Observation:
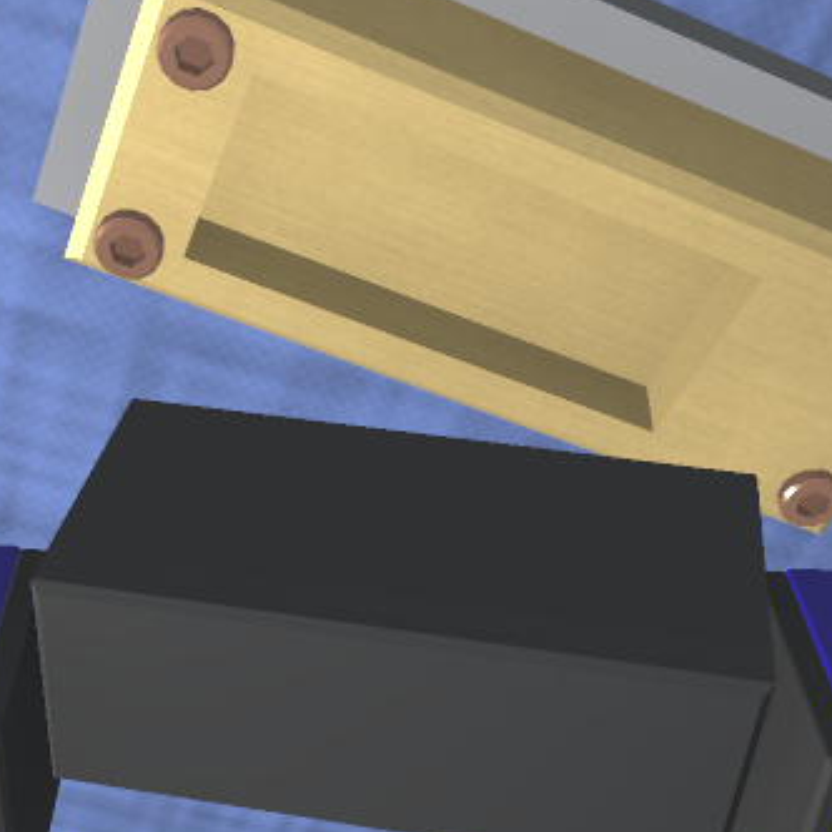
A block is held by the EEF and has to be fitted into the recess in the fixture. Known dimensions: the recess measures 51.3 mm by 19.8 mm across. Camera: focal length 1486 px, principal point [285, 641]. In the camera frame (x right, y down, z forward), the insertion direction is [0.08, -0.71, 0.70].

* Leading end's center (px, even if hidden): [426, 528]
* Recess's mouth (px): [470, 267]
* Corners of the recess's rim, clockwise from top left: [252, 72], [763, 278], [653, 432], [183, 257]
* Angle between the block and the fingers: 10°
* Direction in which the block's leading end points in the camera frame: [0.19, -0.61, 0.77]
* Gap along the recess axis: 29.4 mm
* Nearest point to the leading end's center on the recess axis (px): [472, 459]
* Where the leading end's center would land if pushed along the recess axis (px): [430, 333]
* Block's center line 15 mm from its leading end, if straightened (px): [424, 654]
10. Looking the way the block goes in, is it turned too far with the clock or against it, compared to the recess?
Against it
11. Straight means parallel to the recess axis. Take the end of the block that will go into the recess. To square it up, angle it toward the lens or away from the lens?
Toward the lens
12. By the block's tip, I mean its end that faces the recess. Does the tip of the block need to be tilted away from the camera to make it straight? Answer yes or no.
no
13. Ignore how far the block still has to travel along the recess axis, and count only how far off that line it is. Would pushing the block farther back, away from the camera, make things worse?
Yes
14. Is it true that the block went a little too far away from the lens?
Yes
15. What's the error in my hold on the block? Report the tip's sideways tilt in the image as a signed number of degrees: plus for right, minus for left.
6°
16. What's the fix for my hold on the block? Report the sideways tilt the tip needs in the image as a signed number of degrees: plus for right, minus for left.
-6°
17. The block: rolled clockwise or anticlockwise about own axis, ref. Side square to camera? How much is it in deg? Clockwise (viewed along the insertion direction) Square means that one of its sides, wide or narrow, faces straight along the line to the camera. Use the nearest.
6° anticlockwise
